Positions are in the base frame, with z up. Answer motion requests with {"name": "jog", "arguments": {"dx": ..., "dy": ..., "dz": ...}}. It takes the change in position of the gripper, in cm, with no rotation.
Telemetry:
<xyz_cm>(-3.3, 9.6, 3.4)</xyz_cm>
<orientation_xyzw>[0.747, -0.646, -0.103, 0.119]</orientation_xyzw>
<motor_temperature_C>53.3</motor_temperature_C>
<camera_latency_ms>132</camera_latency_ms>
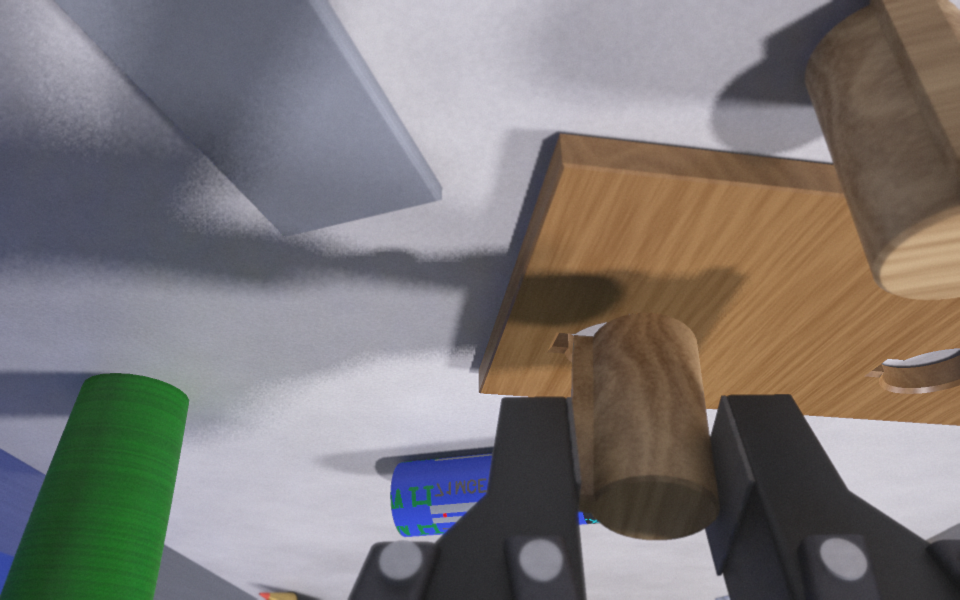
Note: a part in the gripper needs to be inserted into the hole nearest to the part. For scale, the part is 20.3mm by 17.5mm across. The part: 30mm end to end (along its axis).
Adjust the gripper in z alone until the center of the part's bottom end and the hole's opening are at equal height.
{"name": "jog", "arguments": {"dx": 0.0, "dy": 0.0, "dz": -0.8}}
